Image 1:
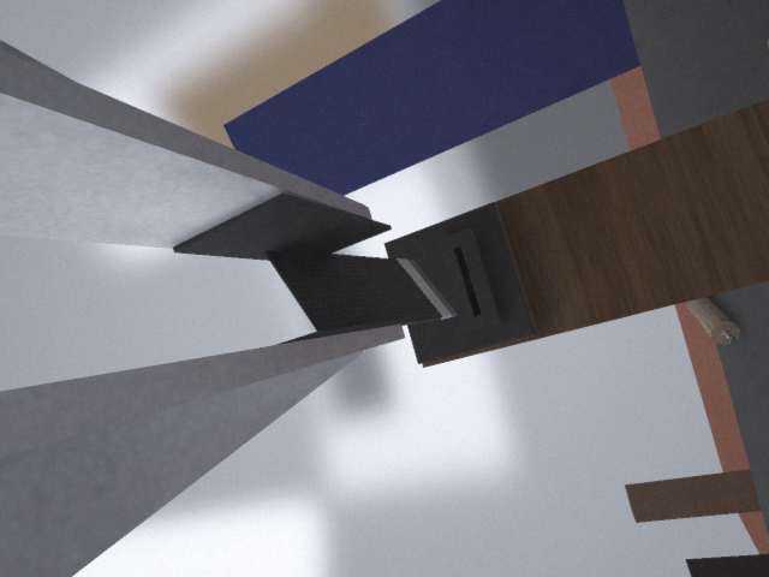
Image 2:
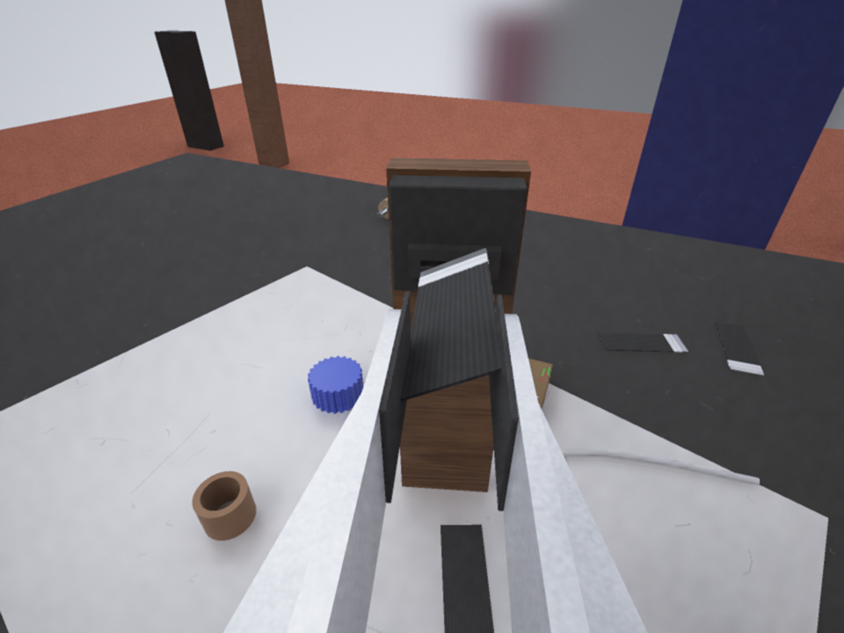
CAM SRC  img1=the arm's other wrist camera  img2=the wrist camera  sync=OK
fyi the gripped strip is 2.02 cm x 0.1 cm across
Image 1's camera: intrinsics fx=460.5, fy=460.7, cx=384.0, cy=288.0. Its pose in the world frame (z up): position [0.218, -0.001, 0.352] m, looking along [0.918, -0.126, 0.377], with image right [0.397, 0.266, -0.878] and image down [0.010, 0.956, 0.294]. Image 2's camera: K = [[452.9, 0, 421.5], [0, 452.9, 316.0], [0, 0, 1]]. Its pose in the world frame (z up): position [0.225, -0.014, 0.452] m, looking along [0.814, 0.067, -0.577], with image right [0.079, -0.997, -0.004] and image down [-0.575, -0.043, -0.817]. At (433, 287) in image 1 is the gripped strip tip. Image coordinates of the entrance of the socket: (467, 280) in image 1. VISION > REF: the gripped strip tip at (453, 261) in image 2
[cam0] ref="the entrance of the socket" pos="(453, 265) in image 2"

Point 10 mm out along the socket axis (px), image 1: (459, 279)
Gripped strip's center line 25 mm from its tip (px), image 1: (389, 289)
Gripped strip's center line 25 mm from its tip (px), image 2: (452, 300)
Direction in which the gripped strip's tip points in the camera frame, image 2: [0.07, -0.48, 0.88]
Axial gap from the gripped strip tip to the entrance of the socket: 11.5 mm
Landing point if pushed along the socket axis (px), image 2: (454, 244)
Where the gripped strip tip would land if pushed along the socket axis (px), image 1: (444, 288)
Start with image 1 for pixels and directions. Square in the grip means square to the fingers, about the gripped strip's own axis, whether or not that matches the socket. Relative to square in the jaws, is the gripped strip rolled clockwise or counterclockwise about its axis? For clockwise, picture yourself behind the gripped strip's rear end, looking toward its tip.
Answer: Counterclockwise
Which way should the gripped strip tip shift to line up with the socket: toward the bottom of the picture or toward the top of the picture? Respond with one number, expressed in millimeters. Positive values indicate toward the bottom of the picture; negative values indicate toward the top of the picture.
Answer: -2.2
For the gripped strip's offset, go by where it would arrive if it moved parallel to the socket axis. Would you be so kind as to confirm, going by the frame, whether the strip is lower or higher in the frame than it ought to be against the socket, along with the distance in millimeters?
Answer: Lower, 2.2 mm
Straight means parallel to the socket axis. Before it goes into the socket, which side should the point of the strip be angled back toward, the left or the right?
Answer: It should be angled back toward the left.
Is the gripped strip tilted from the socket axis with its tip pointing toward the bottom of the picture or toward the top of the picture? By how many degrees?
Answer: 1° up
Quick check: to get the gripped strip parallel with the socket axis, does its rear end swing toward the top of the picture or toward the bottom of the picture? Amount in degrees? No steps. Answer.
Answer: 1° up
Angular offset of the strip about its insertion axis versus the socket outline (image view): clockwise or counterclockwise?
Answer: counterclockwise
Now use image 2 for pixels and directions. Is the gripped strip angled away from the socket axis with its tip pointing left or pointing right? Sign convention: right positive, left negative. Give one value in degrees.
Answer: 0
